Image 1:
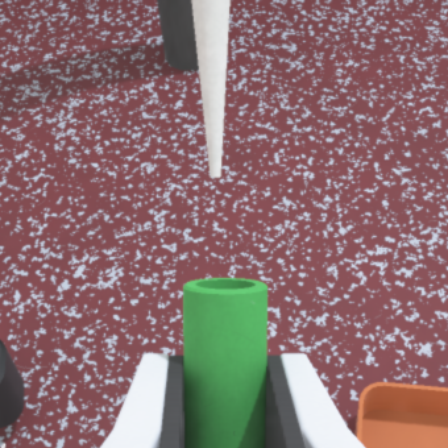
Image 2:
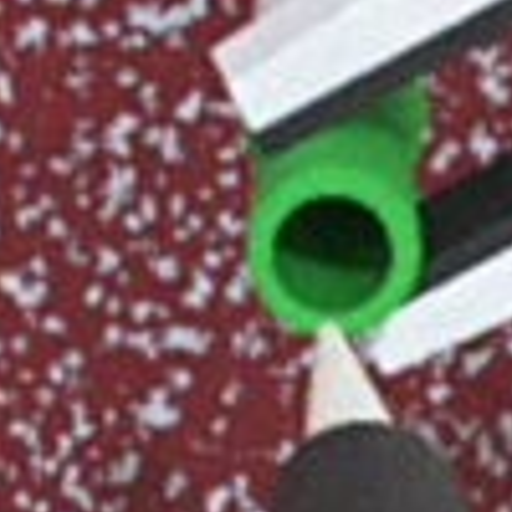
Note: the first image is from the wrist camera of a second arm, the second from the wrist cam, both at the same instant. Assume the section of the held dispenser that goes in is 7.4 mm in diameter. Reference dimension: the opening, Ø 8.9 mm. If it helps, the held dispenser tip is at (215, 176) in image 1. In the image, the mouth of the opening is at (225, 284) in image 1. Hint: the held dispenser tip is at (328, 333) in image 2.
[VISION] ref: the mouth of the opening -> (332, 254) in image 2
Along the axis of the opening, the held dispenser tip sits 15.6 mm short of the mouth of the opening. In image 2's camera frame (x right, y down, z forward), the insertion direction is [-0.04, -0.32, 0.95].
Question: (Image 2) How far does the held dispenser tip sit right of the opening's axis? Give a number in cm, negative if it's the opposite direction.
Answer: -0.02
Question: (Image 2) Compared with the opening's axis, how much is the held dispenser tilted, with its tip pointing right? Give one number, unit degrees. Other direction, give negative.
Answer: -3
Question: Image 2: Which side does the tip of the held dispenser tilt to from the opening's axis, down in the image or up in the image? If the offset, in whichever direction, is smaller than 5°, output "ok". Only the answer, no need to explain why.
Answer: ok
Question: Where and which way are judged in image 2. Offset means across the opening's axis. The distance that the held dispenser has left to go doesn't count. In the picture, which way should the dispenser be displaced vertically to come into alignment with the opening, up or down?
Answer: Up
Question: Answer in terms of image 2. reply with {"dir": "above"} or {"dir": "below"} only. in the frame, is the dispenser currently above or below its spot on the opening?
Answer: {"dir": "below"}
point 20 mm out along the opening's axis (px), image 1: (226, 145)
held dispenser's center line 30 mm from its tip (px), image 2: (355, 466)
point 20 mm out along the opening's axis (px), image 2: (331, 323)
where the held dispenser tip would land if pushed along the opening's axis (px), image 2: (329, 279)
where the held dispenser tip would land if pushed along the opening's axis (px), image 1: (215, 283)
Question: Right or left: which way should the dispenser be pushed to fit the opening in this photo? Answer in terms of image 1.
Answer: It should be pushed to the right.
